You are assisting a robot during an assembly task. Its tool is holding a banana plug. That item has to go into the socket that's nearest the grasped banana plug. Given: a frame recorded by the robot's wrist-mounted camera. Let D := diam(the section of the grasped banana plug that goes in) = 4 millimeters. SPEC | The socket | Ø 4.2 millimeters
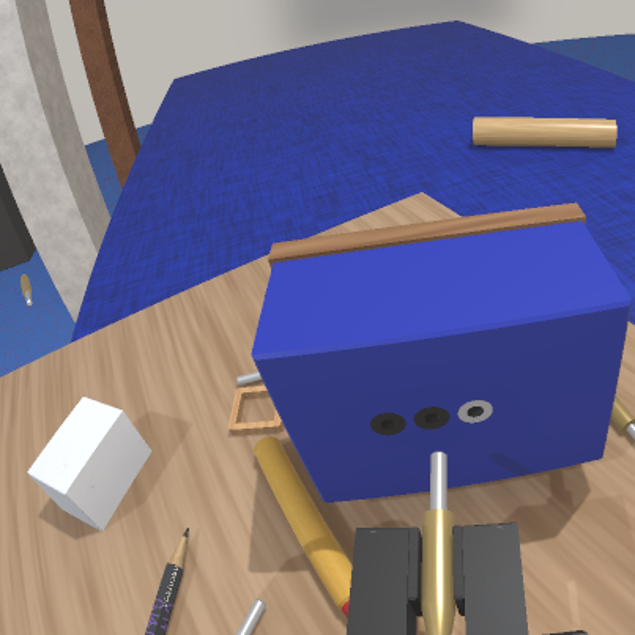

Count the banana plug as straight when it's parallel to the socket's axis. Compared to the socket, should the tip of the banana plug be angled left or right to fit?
Left.

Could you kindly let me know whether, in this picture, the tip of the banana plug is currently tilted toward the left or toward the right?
The tip is tilted toward the right.
